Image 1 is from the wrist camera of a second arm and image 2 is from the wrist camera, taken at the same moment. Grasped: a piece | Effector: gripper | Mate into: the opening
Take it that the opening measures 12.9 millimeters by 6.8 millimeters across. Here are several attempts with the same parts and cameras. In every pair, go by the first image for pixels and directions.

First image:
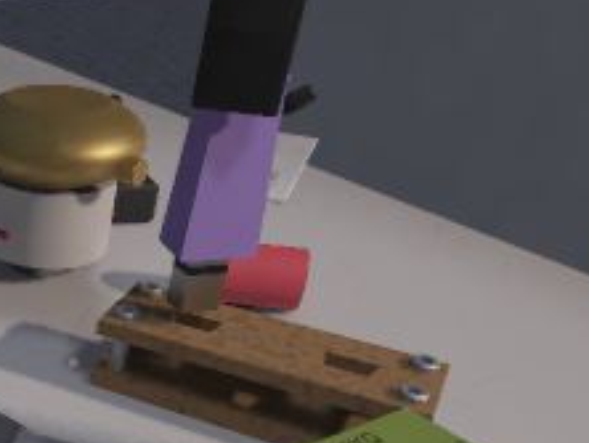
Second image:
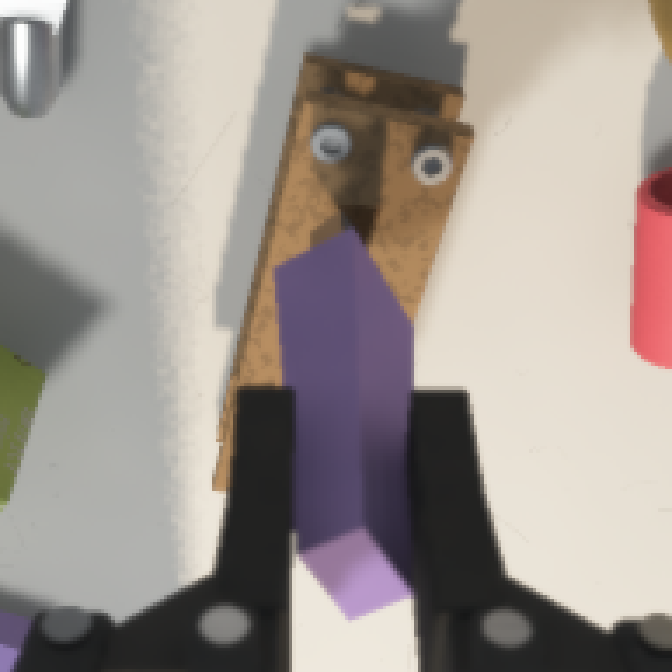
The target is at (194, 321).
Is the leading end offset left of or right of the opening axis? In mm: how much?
Left, 1.1 mm
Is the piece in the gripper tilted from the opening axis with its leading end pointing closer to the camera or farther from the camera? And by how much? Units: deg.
0.0°

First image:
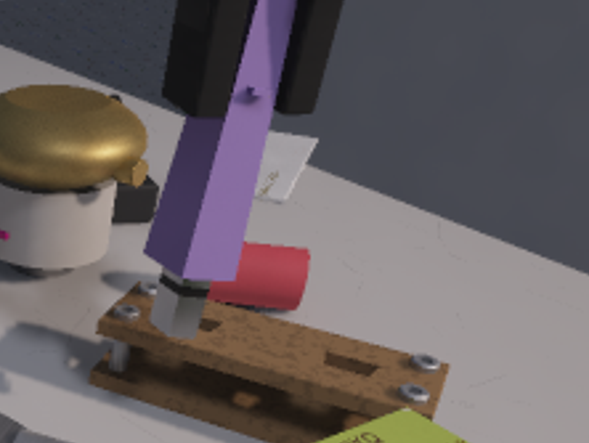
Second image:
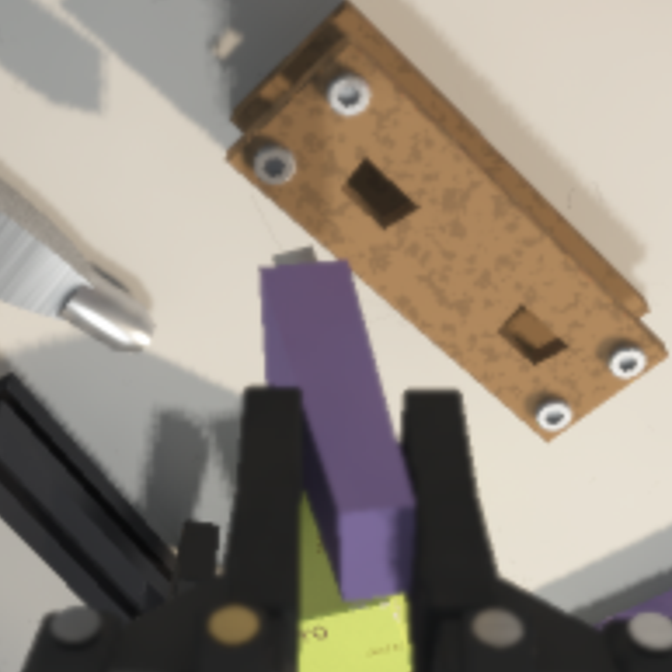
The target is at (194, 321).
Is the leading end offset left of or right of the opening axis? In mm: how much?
Left, 5.5 mm
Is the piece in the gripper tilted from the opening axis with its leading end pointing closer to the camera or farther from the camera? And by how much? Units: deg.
Closer, 9.9°

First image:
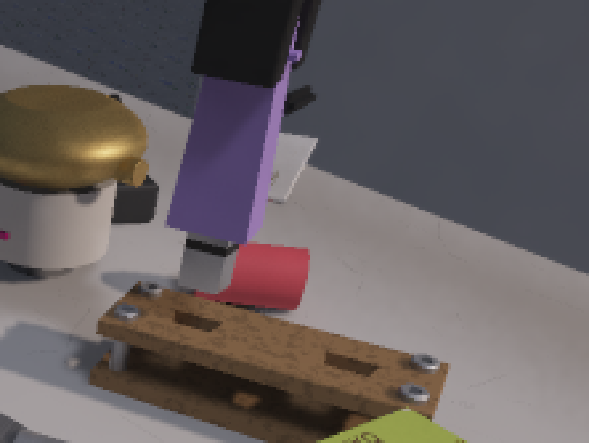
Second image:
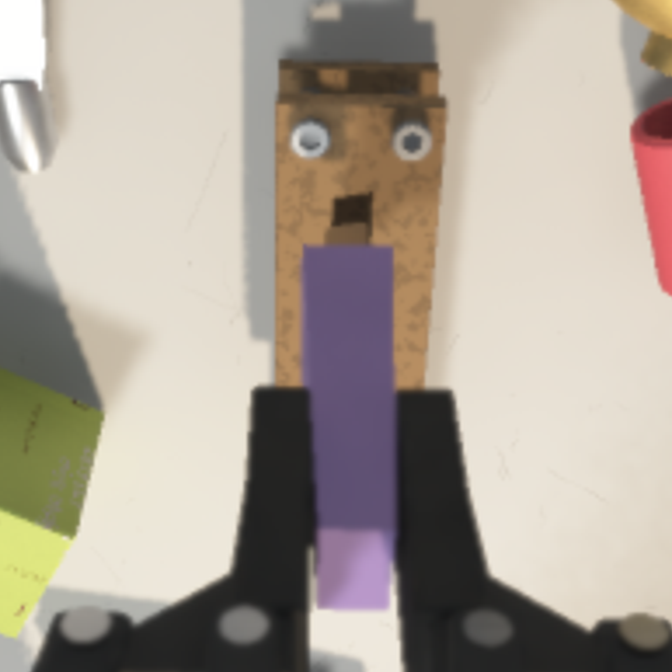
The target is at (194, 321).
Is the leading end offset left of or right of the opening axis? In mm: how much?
Left, 0.5 mm
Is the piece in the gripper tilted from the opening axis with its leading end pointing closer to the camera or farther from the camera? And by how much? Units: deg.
Farther, 0.4°
